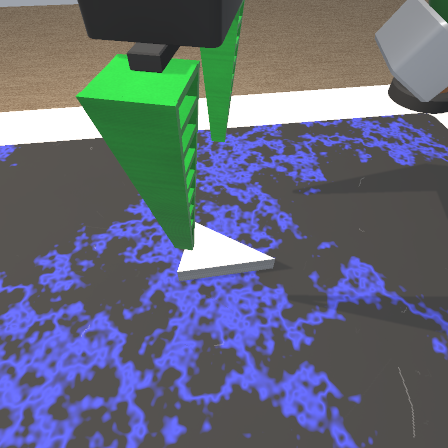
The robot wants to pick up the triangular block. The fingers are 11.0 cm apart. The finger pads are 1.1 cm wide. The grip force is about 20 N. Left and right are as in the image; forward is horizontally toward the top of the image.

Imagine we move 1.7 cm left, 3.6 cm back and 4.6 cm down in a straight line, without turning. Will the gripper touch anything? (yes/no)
no
